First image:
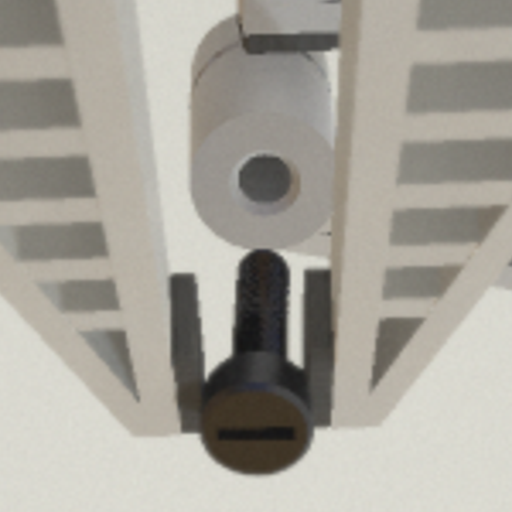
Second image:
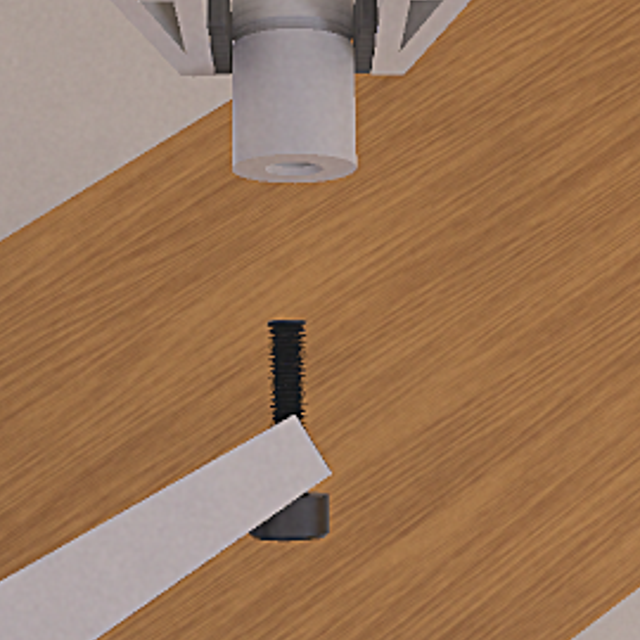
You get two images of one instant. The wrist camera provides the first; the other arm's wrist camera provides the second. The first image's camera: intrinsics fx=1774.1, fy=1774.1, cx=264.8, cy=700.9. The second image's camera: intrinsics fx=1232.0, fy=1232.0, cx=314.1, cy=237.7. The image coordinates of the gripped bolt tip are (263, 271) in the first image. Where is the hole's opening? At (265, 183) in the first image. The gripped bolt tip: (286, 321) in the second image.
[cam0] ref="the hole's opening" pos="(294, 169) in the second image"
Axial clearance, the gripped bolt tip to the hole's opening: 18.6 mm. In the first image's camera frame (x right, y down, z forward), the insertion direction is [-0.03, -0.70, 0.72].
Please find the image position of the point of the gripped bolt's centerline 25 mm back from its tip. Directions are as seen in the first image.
(256, 431)
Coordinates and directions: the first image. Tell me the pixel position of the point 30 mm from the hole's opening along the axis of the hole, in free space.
(273, 350)
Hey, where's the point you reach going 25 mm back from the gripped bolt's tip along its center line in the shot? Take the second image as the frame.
(289, 534)
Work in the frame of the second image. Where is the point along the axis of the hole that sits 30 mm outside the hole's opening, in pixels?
(296, 416)
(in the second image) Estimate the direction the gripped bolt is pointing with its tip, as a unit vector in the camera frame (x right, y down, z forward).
[-0.01, -0.99, 0.13]
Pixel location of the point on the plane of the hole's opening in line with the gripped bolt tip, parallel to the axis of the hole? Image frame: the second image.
(285, 170)
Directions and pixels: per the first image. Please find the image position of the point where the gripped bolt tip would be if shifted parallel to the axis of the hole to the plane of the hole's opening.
(258, 173)
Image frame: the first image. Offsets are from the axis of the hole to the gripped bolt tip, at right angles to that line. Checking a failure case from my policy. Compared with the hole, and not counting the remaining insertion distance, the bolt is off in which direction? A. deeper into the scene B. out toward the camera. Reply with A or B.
B
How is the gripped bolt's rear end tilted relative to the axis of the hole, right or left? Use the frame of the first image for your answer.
Left
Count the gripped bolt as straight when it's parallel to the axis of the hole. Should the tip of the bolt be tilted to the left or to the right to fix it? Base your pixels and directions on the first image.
The tip should be tilted to the left.
